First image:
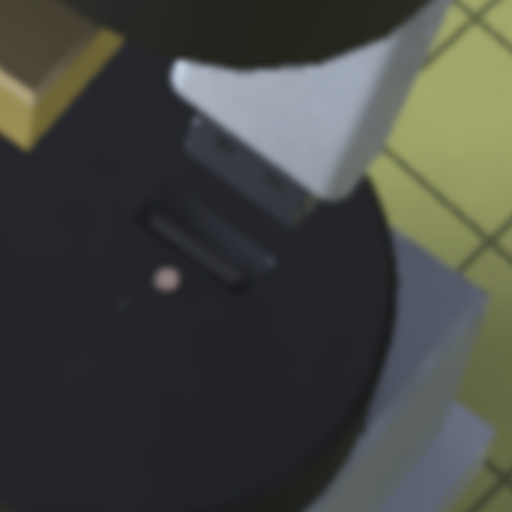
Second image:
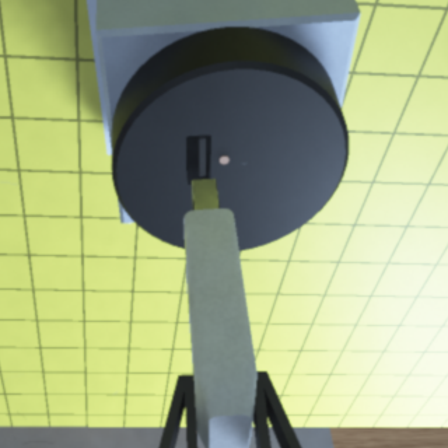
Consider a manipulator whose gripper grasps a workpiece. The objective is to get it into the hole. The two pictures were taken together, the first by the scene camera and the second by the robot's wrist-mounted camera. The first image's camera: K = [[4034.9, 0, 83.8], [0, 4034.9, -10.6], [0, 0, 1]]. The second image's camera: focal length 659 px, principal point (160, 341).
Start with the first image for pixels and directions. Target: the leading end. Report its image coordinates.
(253, 172)
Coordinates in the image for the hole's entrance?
(201, 238)
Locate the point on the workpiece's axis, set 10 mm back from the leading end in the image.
(273, 123)
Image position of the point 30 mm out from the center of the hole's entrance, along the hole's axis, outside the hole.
(235, 83)
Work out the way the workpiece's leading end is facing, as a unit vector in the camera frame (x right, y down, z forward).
[-0.13, 0.46, 0.88]
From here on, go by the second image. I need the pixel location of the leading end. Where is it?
(204, 204)
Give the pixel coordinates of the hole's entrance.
(198, 160)
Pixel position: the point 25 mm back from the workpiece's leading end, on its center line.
(214, 300)
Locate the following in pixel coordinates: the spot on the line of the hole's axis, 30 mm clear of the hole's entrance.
(211, 267)
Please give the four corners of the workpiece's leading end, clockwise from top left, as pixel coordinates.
(191, 179), (216, 177), (215, 228), (193, 230)
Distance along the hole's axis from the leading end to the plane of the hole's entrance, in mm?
17.2 mm
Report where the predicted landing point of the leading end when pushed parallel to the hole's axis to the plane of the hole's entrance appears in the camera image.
(197, 147)
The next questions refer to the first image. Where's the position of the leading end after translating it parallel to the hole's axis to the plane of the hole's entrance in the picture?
(233, 258)
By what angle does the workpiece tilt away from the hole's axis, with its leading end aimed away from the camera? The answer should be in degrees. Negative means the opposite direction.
1
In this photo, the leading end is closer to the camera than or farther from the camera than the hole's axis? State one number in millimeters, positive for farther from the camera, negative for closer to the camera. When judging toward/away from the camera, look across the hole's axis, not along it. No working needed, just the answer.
-1.2
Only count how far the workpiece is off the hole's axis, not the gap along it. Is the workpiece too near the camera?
Yes
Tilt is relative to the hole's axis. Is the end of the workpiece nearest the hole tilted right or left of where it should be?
left
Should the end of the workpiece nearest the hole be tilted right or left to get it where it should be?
right
